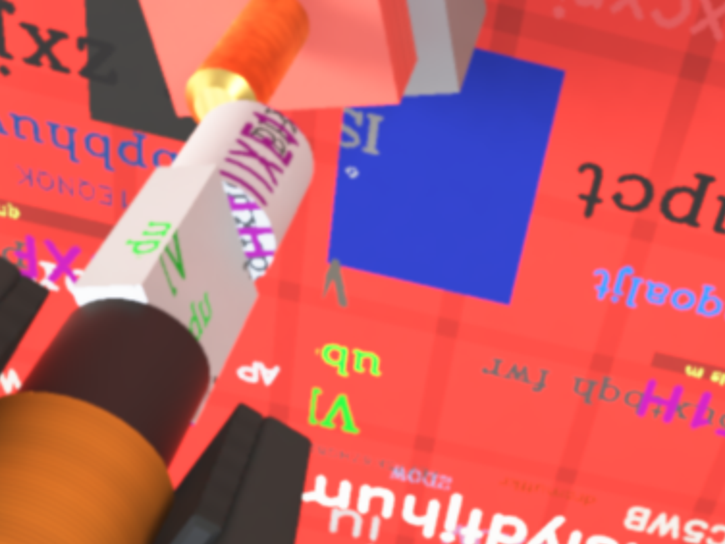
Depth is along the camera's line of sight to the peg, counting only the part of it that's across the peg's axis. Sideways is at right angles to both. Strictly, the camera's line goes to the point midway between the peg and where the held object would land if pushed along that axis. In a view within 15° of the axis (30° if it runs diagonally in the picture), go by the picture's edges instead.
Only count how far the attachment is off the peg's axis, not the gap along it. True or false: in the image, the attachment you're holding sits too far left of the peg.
False
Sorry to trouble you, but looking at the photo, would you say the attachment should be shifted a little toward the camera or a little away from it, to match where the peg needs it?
away
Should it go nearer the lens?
No
